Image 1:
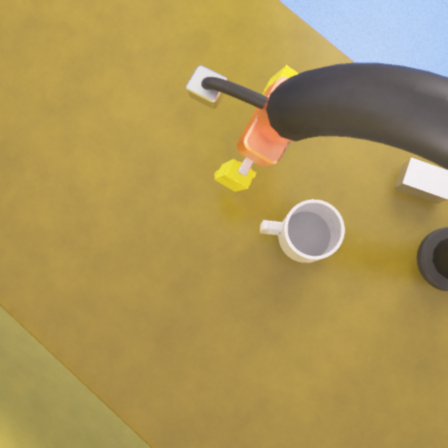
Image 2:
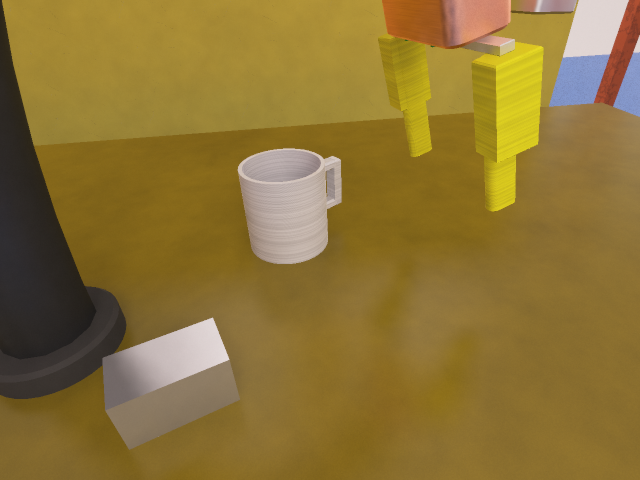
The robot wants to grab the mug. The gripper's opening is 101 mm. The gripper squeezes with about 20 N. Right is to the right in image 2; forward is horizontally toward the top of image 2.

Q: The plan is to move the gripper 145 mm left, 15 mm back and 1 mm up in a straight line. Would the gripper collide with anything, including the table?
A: Yes.
